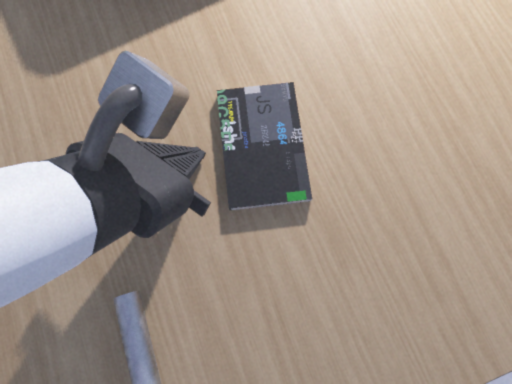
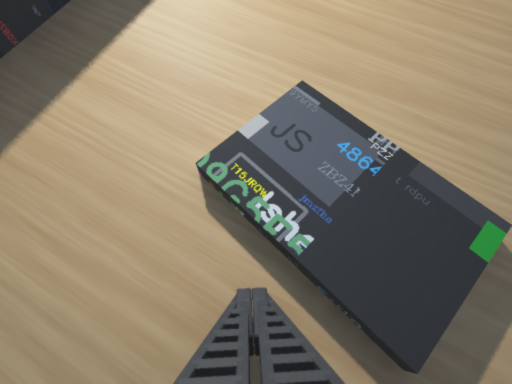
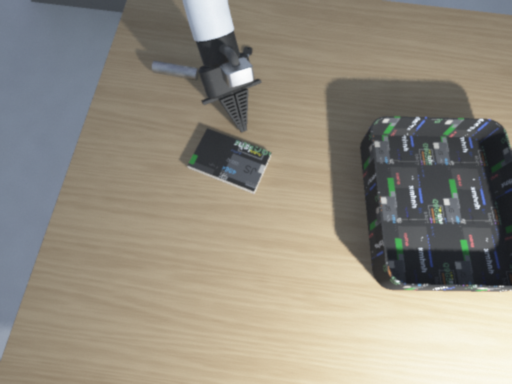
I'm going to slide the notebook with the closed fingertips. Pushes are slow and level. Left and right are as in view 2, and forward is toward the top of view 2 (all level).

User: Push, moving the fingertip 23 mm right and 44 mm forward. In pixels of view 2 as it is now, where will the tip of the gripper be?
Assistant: [297, 202]

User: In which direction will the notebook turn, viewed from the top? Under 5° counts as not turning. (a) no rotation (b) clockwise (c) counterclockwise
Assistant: b
